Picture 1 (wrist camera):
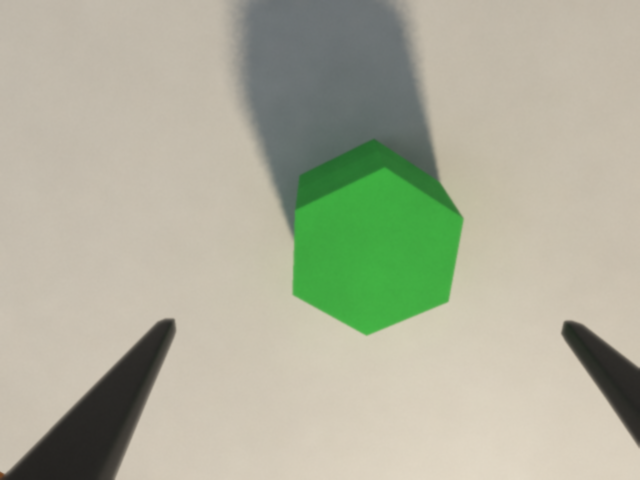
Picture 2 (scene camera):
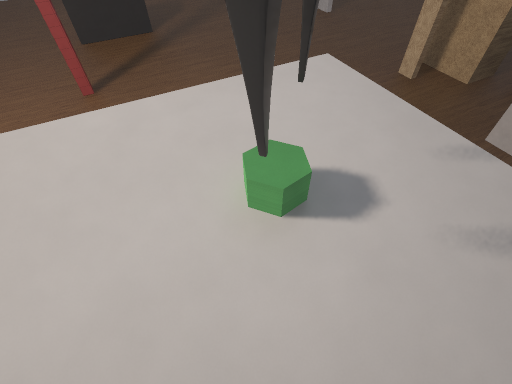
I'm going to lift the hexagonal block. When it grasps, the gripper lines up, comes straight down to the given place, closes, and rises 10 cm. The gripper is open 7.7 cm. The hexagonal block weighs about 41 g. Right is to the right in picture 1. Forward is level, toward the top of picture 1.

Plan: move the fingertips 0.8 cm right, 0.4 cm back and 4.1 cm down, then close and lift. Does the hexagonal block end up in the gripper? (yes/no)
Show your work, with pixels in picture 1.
Open fingertips: (245, 250) and (527, 252)
Their height above the table: 2.3 cm
Way in: clear.
The fingers overlap it by 0.6 cm from their tips.
Width at the pads: 4.2 cm
Once gripped, the pads press on it head-on.
Weight: about 41 g
Center of mass: (370, 235), 0.2 cm horizontally from the middle of where it's gripped
The pads can hold that.
Answer: yes
